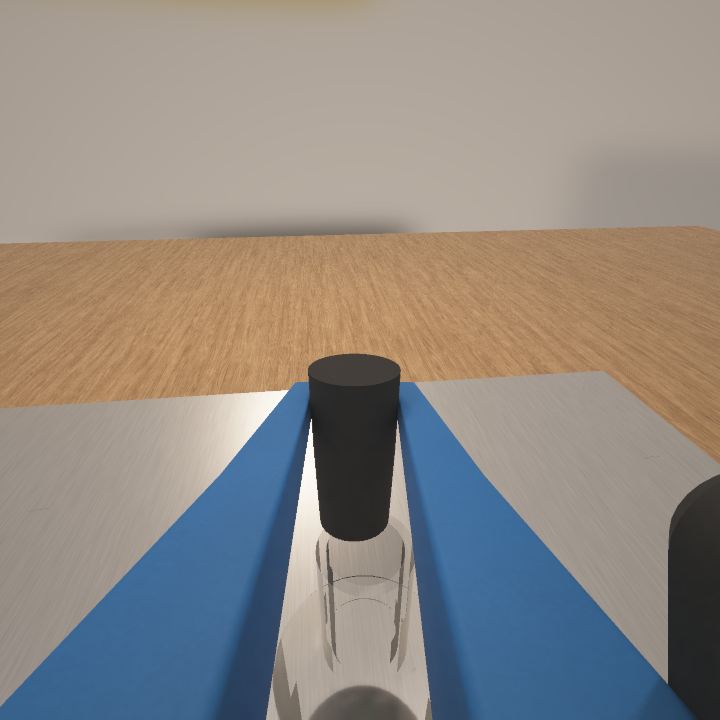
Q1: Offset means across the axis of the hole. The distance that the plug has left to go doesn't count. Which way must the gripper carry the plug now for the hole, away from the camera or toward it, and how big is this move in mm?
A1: Toward the camera, 4.3 mm.
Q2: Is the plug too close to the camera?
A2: No.
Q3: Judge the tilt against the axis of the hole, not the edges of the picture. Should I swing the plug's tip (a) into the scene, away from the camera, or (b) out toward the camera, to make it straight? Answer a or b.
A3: a
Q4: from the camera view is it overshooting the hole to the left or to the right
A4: to the left
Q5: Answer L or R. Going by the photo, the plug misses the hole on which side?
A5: L
